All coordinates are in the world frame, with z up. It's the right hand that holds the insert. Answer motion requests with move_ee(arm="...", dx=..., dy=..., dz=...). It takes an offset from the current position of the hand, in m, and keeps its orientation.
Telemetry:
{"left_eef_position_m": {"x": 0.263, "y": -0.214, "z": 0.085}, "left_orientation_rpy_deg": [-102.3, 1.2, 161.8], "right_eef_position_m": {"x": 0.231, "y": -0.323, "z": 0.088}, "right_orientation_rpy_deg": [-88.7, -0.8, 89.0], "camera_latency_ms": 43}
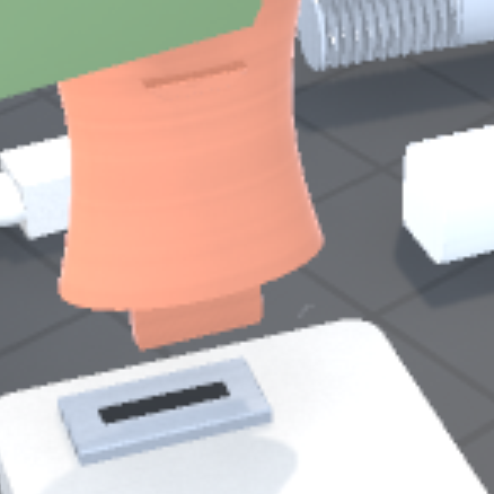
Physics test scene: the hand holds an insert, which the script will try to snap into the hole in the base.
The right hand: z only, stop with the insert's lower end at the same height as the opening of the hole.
move_ee(arm="right", dx=0.000, dy=0.000, dz=-0.009)
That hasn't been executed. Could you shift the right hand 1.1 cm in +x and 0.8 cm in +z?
move_ee(arm="right", dx=0.011, dy=0.000, dz=0.008)
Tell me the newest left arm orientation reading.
[-102.3, 1.2, 161.8]
